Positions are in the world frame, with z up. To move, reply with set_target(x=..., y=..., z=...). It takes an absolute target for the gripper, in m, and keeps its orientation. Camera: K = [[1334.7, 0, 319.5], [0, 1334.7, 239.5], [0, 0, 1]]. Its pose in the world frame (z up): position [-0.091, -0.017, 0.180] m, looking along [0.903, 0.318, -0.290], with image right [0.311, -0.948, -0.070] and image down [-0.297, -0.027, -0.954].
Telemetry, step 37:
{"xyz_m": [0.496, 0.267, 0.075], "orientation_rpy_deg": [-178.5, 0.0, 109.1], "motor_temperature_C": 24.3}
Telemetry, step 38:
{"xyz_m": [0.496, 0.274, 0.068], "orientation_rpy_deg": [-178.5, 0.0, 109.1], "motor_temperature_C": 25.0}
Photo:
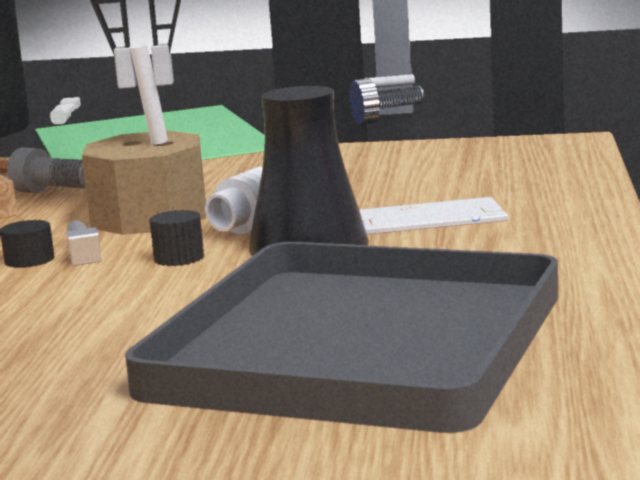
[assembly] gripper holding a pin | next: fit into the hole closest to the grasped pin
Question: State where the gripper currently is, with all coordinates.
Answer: [0.496, 0.274, 0.068]

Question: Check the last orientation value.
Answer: [-178.5, 0.0, 109.1]
